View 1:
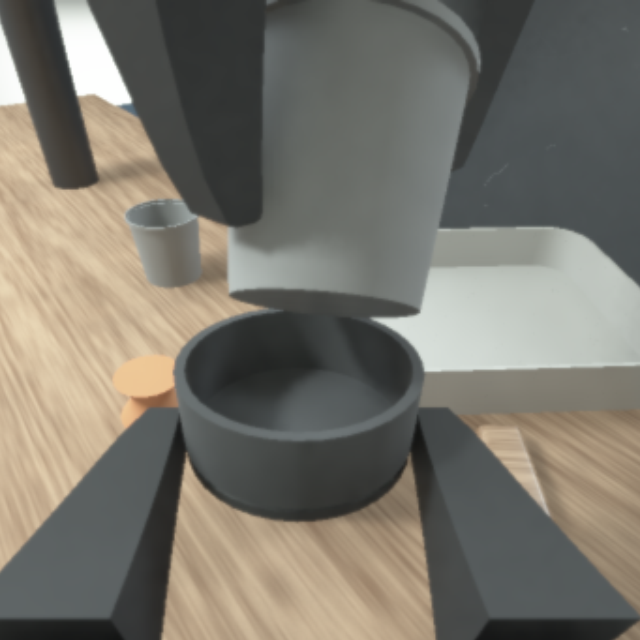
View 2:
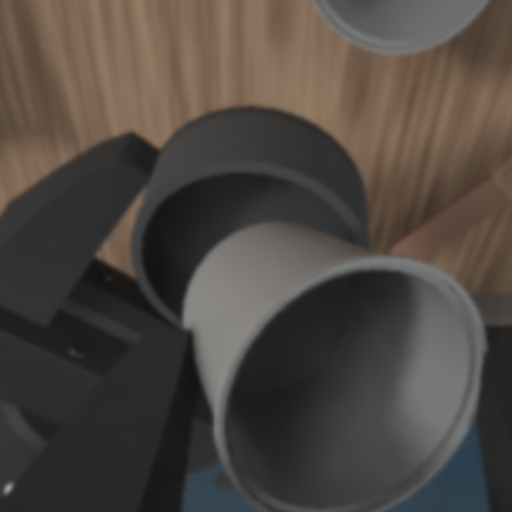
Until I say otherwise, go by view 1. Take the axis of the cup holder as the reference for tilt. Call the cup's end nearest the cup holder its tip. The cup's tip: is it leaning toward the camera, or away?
toward

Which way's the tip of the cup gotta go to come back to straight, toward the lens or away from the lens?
Away

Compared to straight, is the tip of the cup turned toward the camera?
Yes

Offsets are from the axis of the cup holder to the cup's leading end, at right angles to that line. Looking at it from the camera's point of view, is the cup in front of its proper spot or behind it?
behind

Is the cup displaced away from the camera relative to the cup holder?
Yes

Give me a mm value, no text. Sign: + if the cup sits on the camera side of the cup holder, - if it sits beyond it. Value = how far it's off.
-2

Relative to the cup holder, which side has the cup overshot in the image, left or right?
Right

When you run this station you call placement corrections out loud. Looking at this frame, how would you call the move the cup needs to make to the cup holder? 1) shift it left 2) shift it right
1

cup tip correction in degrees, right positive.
4

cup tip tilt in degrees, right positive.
-4
